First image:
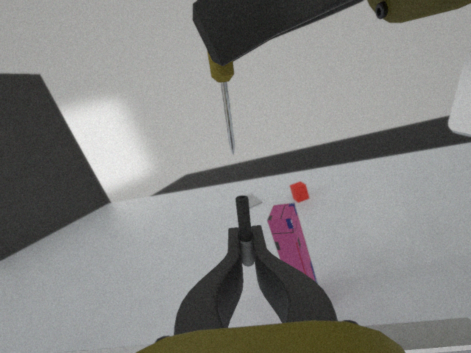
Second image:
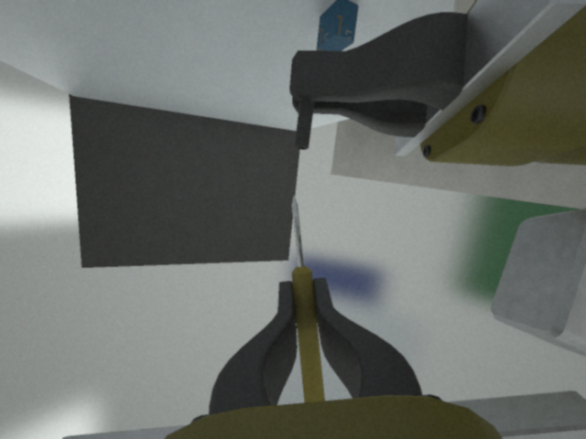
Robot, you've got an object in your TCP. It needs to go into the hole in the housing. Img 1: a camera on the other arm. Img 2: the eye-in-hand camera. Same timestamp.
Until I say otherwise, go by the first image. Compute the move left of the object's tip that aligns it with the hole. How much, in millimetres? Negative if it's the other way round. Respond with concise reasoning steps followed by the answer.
Tip at x=233, y=155, hole at x=241, y=197
Gap along the axis ≈ 17.6 mm
Pushed straight in, it lands at x=237, y=197
Its miss has a component of 3.7 px left
Scale that way ≈ 2.43 px/mm
Offset = 3.7 / 2.43 = 1.5 mm
So: -1.5
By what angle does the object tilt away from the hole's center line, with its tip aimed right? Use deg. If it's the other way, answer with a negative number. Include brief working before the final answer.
Tip at x=233, y=155
20 mm back along its center line: x=226, y=101
If it were straight, that would be at x=227, y=100
The difference has a component of 1.2 px left
At about 2.84 px/mm, that's 1.2 / 2.84 = 0.4 mm
Its tail end leans asin(0.4 / 20) = 1° that way, so its tip points right
So: 1
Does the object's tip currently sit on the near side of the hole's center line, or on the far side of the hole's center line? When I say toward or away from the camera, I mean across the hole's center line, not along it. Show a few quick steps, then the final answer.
The first image: tip at x=233, y=155, hole at x=241, y=197
The second image: tip at x=294, y=195, hole at x=301, y=147
Let g be the gap along the axis, d the offset away from the first image's camera, and s the offset to the right in the first image
s ≈ -1.5 mm
In the first image it looks 16.6 mm out along the axis: 0.93 g + 0.37 d = 16.6
In the second image it looks -0.5 mm across the axis (right is positive): -0.99 d - 0.12 s = -0.5
Solving: g = 17.6 mm, d = 0.7 mm
So: far side
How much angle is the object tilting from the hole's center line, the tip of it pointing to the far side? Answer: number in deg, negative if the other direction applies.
13
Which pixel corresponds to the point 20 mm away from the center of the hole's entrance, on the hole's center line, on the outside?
x=236, y=148
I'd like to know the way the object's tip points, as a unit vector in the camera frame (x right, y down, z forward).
[0.12, 0.87, 0.48]
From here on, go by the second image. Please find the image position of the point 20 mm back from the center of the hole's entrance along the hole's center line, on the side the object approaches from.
x=294, y=202
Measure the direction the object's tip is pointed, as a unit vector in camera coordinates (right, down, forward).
[-0.10, -0.99, 0.03]
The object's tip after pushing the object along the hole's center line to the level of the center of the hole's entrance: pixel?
x=299, y=149
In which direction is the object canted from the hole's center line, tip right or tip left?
left
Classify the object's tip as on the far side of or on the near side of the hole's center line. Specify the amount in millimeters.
1.6 mm to the far side
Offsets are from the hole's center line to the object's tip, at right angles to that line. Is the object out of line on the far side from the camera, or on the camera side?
On the far side from the camera, 1.6 mm.
